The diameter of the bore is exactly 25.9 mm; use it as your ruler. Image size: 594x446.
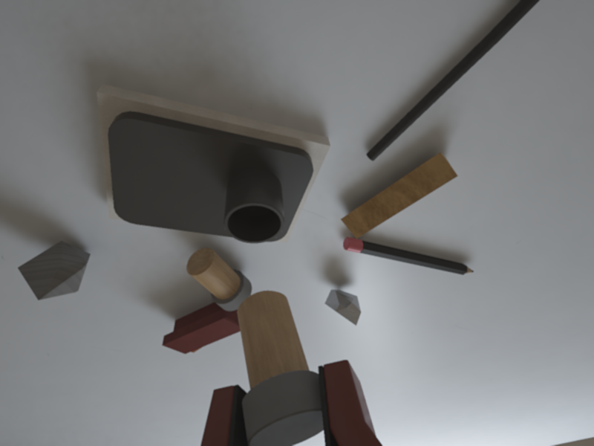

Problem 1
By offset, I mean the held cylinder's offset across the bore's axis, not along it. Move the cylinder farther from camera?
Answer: No
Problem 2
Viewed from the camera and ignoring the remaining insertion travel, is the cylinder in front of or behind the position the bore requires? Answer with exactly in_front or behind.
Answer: behind
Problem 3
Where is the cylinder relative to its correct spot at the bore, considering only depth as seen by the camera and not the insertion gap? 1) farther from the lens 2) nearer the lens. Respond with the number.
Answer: 1
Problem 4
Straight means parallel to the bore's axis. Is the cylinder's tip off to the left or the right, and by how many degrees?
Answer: The left, 10°
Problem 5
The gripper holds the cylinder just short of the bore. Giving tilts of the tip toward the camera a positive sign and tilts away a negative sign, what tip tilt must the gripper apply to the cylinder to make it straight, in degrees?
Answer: +6°
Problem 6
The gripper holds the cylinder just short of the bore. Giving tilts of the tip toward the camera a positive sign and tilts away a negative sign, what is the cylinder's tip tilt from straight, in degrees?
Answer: -6°
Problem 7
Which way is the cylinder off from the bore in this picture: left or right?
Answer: right
